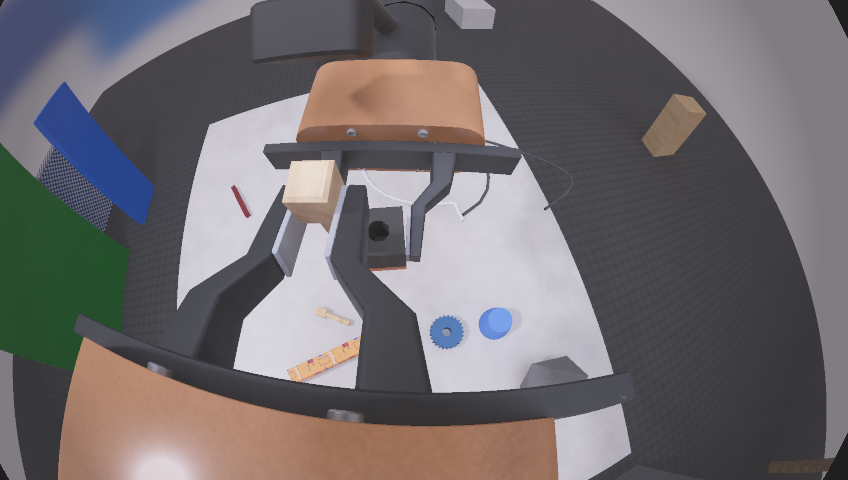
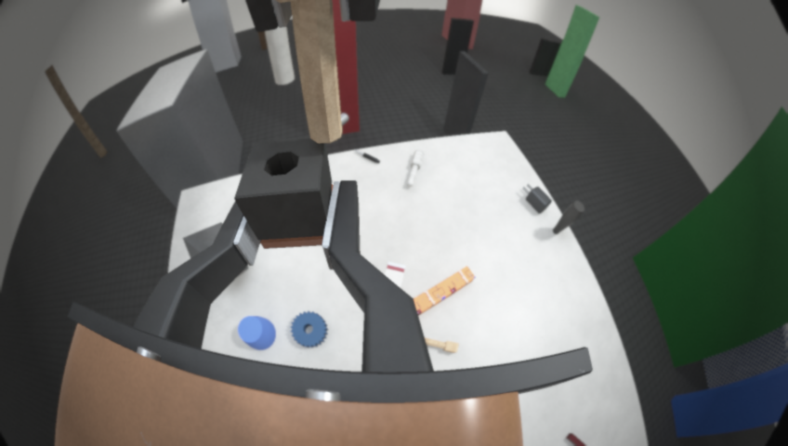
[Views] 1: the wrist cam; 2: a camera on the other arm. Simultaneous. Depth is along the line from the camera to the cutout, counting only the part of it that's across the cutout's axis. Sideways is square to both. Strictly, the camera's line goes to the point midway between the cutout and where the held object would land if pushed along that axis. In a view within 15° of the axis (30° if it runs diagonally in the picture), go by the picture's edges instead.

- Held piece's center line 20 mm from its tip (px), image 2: x=317, y=59
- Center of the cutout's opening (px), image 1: x=377, y=230
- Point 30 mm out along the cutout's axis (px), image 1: x=367, y=193
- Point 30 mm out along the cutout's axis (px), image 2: x=250, y=45
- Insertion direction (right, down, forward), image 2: [-0.02, 0.60, 0.80]
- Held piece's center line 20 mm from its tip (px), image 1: x=335, y=223
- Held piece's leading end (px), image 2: x=326, y=135

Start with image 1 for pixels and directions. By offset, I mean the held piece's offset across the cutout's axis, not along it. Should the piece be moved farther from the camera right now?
Yes

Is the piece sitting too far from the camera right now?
No
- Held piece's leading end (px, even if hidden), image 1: x=347, y=242

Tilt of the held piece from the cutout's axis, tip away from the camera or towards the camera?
Away

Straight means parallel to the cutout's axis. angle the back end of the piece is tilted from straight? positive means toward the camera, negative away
+3°
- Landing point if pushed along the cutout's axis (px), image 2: x=328, y=145
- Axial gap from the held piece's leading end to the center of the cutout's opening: 3.0 mm
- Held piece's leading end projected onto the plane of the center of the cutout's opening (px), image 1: x=349, y=245
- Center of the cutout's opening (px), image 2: x=281, y=162

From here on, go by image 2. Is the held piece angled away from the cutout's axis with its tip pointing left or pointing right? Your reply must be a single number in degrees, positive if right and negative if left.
-1

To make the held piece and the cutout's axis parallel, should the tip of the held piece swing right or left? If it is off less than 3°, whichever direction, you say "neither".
neither

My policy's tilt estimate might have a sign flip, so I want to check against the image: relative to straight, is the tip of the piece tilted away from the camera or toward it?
The tip is tilted toward the camera.

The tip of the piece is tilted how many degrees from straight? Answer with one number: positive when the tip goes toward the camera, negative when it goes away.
+3°

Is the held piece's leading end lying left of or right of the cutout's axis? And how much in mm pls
Right, 12.5 mm
